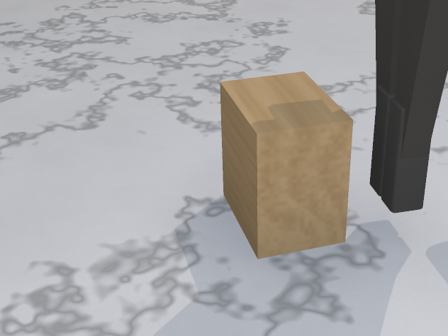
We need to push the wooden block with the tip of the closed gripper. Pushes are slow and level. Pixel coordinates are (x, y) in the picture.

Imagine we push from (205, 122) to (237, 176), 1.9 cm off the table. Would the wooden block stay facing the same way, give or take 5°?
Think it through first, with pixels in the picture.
In the picture, it goes mostly down.
The center of mass is at (281, 161). Projected to the push's height, it's at (281, 174).
The push's line passes left of the center of mass.
Pushing down, left of the center of mass, turns it counterclockwise.
Answer: No
